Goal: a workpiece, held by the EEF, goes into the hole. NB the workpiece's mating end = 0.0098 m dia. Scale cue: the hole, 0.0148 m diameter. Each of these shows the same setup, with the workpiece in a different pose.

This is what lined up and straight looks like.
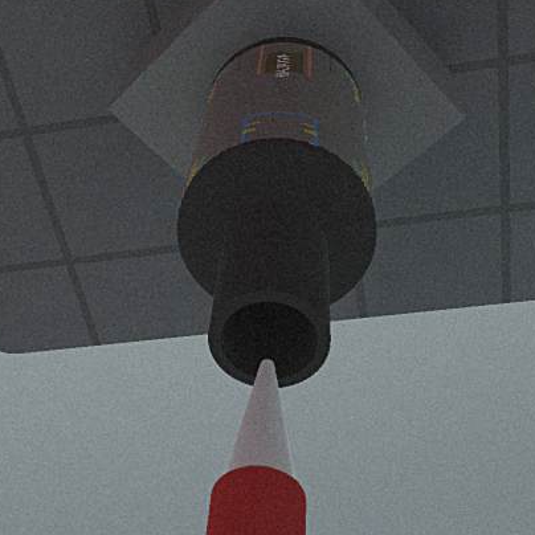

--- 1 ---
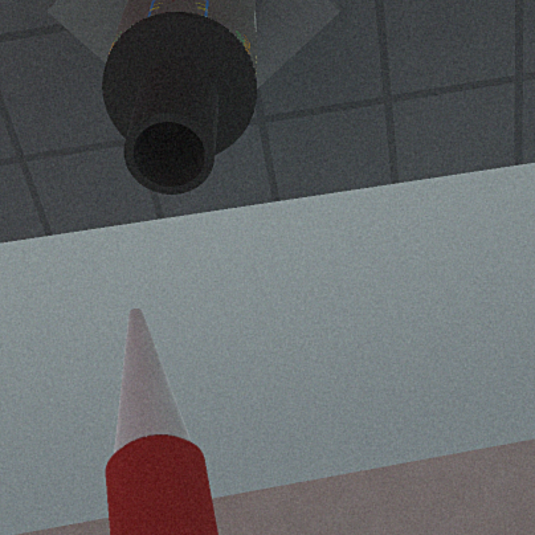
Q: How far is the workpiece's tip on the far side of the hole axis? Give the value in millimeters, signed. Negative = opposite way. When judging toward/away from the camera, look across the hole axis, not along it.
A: -10
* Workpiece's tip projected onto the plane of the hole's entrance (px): (171, 110)
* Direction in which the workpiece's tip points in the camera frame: [-0.17, -0.68, 0.72]
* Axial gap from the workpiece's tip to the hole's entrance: 66 mm

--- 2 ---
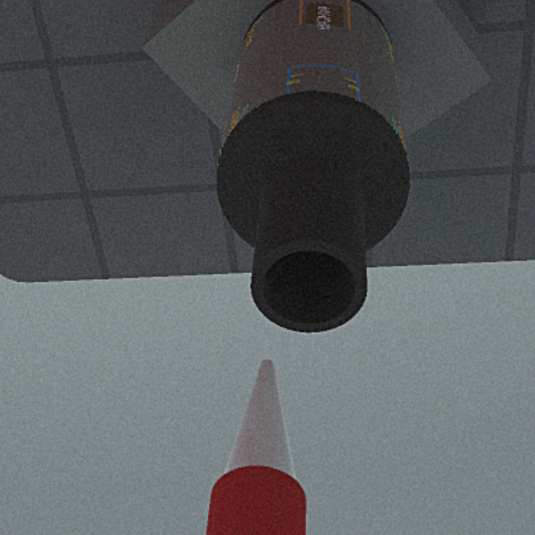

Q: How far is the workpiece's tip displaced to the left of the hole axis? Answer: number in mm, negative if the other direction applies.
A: 6

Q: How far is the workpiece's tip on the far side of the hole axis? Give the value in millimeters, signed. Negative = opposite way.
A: 2
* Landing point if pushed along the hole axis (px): (273, 294)
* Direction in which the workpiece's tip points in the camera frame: [0.07, -0.57, 0.82]
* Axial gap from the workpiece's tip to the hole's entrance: 17 mm

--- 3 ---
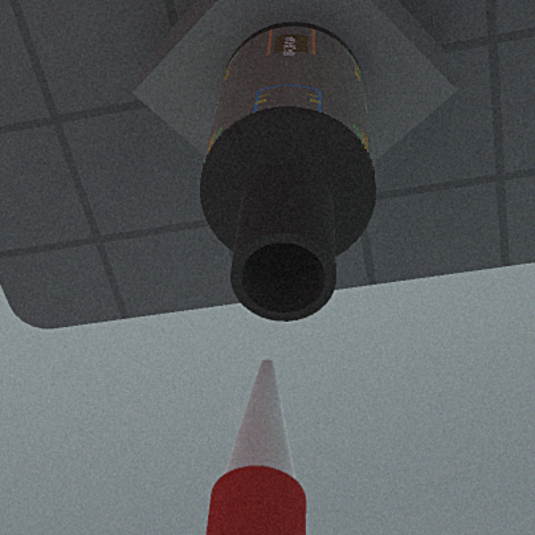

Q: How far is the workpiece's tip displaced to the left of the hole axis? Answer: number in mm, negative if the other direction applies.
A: 2

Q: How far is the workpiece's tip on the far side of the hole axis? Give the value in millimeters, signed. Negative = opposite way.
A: -4
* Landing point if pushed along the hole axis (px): (274, 259)
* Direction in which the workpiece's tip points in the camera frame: [0.07, -0.57, 0.82]
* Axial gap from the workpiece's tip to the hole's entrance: 29 mm
